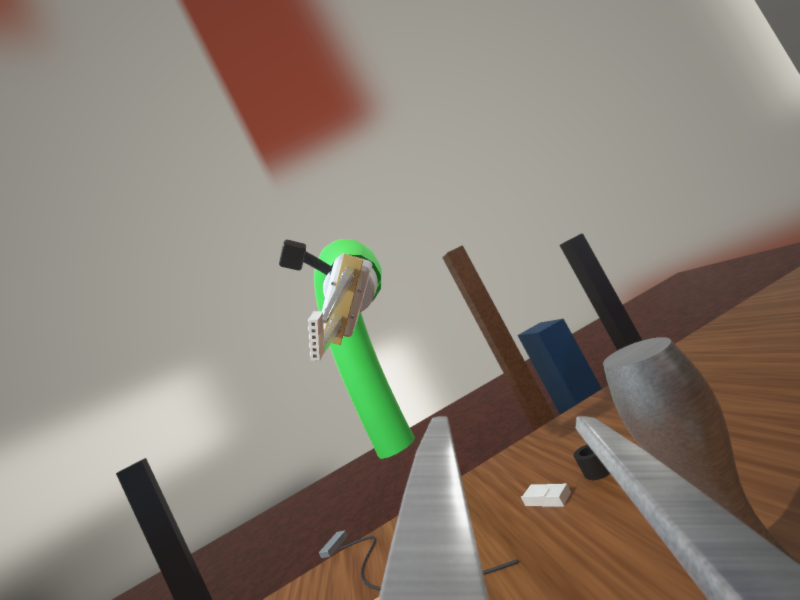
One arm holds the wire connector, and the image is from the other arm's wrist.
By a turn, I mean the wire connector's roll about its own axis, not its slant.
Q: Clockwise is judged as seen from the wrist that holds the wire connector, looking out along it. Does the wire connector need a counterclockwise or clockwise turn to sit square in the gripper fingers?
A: Counterclockwise
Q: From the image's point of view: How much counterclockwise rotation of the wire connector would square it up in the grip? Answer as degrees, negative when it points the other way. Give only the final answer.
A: -16
